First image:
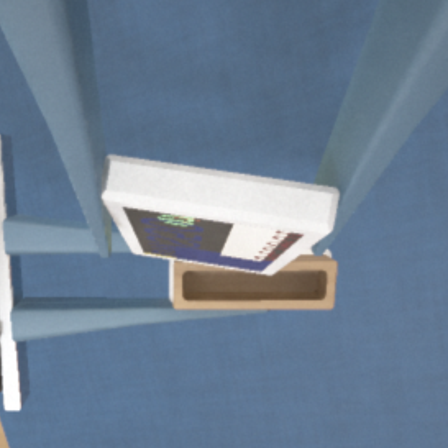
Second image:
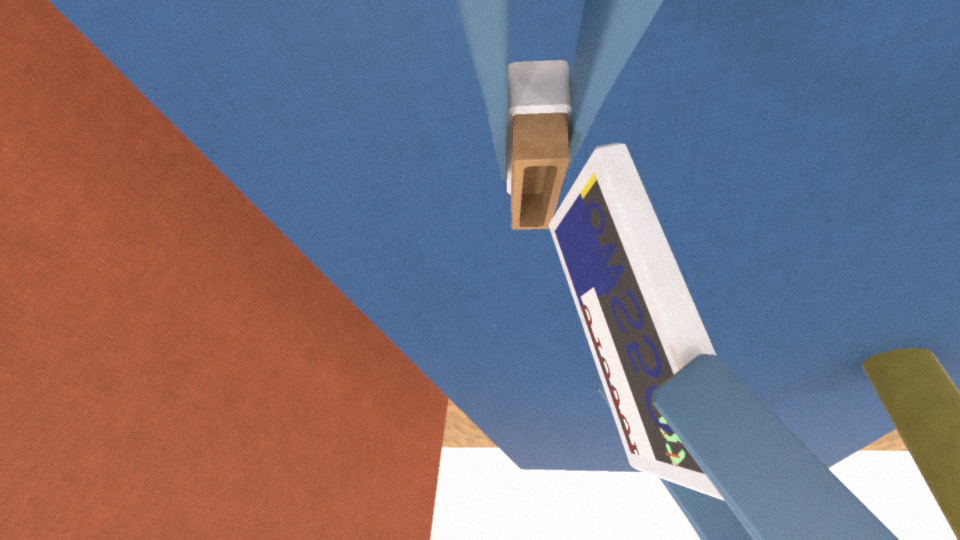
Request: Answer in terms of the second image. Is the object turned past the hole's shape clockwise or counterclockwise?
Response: clockwise
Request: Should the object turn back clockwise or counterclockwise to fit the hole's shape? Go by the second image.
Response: counterclockwise
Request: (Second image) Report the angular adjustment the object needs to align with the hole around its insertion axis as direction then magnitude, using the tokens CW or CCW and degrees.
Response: CCW 9
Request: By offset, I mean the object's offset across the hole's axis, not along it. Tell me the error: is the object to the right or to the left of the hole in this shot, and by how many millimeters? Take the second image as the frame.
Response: To the right, 13.0 millimeters
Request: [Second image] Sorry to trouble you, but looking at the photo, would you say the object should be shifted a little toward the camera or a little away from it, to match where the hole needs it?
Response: away
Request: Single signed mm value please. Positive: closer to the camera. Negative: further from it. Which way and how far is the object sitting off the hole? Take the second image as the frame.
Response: 13.6
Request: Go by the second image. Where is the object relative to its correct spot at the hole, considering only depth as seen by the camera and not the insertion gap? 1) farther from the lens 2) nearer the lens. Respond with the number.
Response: 2
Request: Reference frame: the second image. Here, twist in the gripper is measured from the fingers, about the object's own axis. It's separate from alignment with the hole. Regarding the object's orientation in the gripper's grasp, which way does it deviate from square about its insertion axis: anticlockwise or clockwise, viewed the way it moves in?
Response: Clockwise
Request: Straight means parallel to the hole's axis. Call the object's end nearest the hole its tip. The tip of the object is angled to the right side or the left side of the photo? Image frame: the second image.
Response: It is angled to the left side.
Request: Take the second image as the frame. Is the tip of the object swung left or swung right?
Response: It's swung left.
